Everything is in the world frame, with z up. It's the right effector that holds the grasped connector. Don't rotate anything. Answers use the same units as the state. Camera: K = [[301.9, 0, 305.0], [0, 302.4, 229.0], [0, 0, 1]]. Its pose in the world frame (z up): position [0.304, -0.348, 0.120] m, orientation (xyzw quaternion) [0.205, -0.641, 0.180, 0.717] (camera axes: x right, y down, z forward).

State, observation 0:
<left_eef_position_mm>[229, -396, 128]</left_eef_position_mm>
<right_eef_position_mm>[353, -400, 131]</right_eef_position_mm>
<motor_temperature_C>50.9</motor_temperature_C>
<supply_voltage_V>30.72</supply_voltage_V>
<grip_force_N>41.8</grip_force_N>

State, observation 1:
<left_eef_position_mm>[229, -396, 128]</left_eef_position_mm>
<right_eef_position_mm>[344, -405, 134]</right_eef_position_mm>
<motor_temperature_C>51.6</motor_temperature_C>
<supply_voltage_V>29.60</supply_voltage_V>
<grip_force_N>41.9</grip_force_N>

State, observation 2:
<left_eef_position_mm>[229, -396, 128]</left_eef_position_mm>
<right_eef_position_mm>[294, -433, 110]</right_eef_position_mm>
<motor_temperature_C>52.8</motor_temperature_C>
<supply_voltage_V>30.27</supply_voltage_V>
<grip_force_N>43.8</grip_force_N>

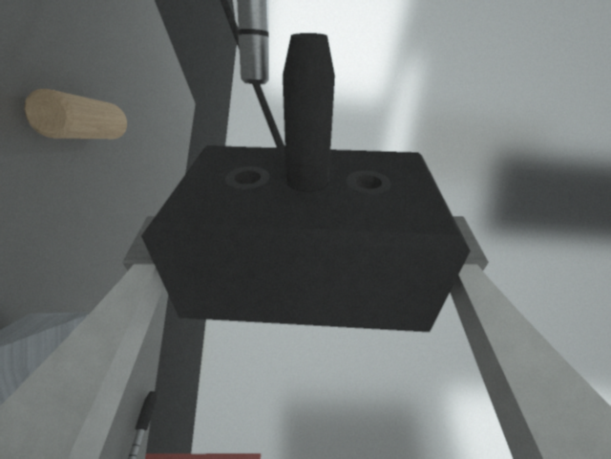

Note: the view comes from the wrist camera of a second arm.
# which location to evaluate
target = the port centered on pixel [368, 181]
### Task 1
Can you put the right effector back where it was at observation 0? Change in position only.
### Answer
[59, 33, 21]
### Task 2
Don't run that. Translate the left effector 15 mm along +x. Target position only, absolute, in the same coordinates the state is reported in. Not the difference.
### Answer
[244, -396, 128]
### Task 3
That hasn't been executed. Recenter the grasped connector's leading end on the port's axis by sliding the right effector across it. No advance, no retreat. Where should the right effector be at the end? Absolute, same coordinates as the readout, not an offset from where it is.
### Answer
[298, -429, 137]
